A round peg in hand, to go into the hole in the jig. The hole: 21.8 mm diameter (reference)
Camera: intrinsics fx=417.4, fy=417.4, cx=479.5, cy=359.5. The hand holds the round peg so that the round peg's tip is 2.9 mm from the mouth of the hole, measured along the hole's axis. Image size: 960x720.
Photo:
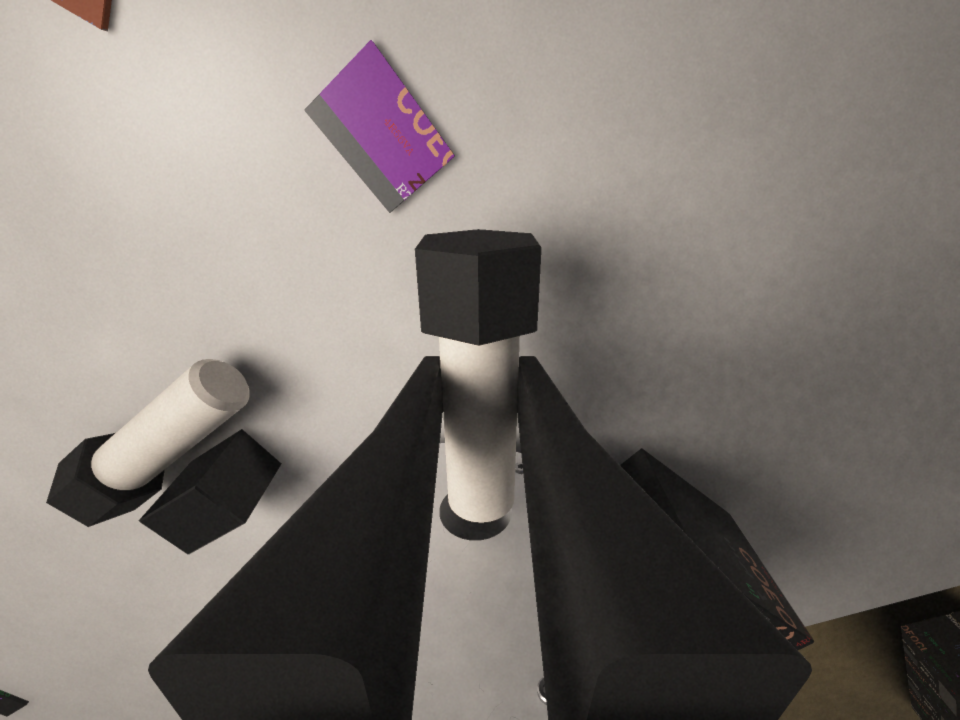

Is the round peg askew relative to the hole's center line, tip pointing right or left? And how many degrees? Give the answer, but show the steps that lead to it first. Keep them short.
Tip at [481, 501]
50 mm back along its center line: [479, 347]
If it were straight, that would be at [481, 350]
The difference has a component of 1.6 px left
At about 4.12 px/mm, that's 1.6 / 4.12 = 0.4 mm
Its tail end leans asin(0.4 / 50) = 0° that way
Answer: 0°
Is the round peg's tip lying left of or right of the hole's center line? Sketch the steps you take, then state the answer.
Tip at [481, 501], hole at [475, 509]
Gap along the axis ≈ 2.9 mm
Pushed straight in, it lands at [481, 508]
Its miss has a component of 5.7 px right
Scale that way ≈ 3.34 px/mm
Offset = 5.7 / 3.34 = 1.7 mm
Answer: right
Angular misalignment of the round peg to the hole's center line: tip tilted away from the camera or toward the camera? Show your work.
If it were straight, the round peg would be seen about 43° from end-on
It's seen about 45° from end-on
Its tail end leans 45 - 43 = 2° away from the camera, so its tip points toward the camera
Answer: toward
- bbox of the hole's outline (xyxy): [439, 483, 511, 540]
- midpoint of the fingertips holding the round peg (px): [480, 377]
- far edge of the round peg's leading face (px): [481, 483]
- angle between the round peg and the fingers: 93°
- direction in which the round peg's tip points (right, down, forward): [0.01, 0.90, 0.44]
